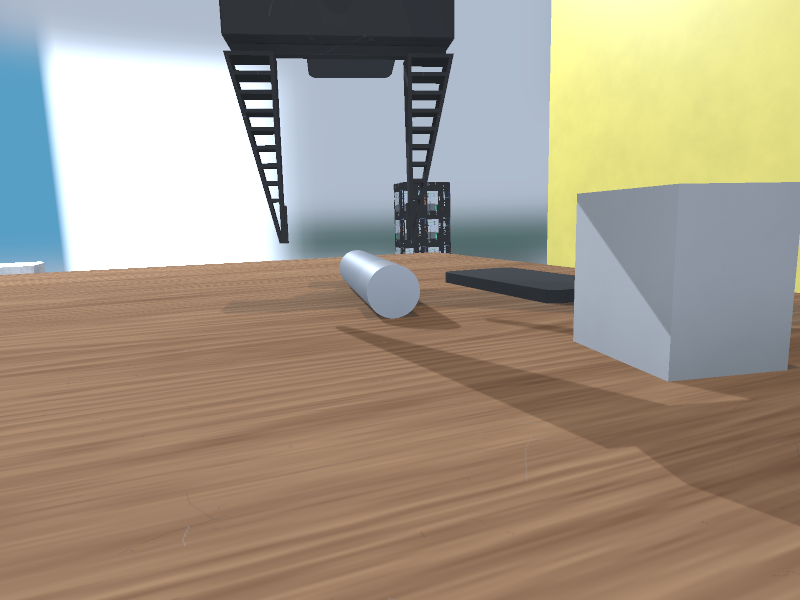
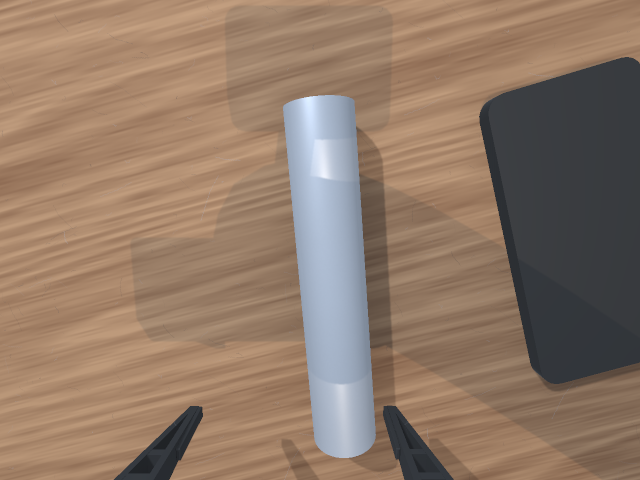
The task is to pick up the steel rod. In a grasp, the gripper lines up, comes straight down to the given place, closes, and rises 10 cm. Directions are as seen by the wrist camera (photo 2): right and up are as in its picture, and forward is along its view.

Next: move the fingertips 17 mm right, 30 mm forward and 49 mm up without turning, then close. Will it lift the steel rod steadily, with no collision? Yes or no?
Yes

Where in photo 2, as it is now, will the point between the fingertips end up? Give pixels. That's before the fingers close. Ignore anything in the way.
(331, 284)

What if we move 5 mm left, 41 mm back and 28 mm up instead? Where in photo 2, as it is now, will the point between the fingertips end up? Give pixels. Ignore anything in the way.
(264, 385)

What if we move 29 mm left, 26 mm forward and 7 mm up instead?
(239, 370)

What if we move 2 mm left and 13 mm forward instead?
(292, 396)

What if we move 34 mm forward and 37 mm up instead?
(298, 305)
